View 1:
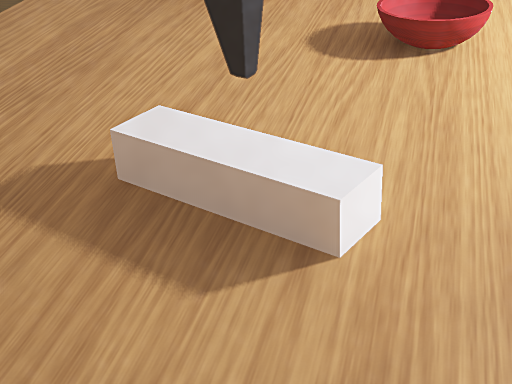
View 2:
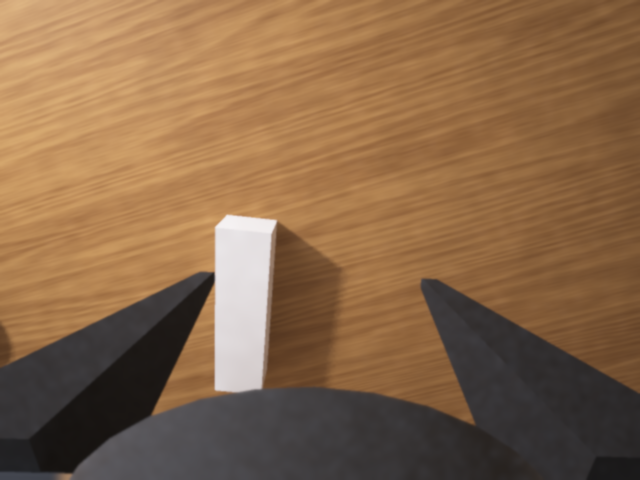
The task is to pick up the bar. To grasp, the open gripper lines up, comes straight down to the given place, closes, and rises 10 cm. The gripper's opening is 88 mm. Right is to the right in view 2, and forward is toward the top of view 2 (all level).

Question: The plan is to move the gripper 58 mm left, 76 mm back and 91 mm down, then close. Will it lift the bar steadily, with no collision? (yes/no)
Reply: yes

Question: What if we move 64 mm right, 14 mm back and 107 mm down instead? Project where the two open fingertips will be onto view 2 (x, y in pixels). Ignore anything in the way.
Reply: [347, 229] and [466, 232]

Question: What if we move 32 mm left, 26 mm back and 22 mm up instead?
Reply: [123, 359] and [347, 366]
